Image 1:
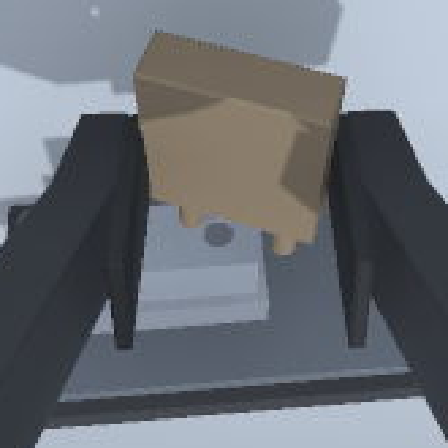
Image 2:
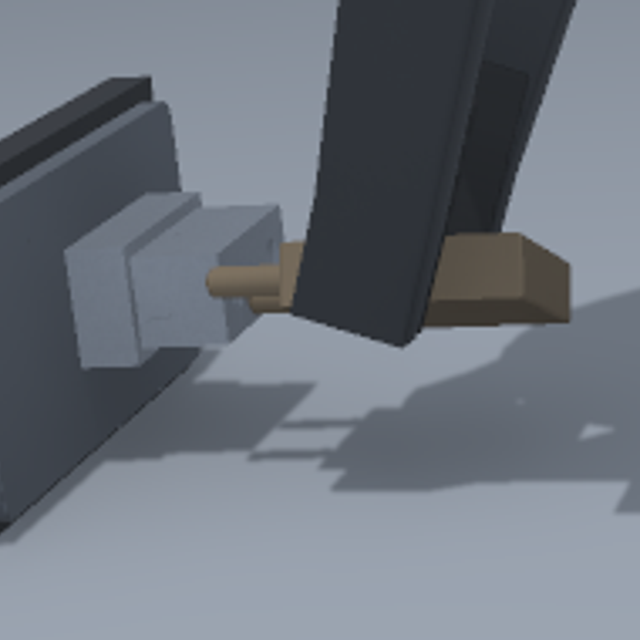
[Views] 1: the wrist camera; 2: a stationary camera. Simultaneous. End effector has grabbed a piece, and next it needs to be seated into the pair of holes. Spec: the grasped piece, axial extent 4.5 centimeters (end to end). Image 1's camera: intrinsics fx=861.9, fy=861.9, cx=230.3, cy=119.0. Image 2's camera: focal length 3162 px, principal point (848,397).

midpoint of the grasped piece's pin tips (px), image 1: (237,232)
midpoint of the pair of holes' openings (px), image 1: (170,236)
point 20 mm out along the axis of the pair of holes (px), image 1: (162,178)
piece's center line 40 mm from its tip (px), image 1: (239,99)
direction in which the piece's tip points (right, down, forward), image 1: [0.00, 0.58, 0.81]
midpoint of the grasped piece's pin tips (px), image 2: (231,291)
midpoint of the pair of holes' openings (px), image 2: (255,272)
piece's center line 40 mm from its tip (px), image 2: (509,280)
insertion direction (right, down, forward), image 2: [-0.99, 0.04, 0.13]
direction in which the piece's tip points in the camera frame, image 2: [-0.99, 0.03, 0.14]
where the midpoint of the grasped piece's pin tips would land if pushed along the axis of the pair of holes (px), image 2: (229,291)
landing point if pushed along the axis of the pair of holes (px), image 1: (237,233)
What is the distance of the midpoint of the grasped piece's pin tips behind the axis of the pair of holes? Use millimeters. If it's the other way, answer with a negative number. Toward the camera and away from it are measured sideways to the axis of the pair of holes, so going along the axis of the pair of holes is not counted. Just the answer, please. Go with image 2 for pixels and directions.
-12
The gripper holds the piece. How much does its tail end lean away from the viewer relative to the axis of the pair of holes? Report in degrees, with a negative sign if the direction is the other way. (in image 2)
-1
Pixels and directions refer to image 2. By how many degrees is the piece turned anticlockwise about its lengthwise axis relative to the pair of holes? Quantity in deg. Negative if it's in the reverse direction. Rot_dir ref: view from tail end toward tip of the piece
-23
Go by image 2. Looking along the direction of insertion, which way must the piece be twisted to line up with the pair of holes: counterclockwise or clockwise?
counterclockwise
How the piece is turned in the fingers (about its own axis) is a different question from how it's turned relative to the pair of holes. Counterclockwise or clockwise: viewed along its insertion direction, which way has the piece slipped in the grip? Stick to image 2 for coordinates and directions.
It has slipped clockwise in the grip.
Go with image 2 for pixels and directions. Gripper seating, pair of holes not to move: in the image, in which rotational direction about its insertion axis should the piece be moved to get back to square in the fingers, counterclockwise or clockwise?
Counterclockwise
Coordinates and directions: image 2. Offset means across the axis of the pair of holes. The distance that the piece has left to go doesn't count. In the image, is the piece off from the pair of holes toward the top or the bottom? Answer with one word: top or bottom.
bottom
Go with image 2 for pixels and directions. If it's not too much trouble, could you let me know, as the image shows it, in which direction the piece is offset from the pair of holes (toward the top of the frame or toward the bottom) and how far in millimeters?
Toward the bottom of the frame, 3 mm
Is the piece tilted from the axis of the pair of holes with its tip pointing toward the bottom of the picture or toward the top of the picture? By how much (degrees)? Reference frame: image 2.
0°
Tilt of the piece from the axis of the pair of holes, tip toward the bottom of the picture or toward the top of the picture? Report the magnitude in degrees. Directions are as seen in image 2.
0°
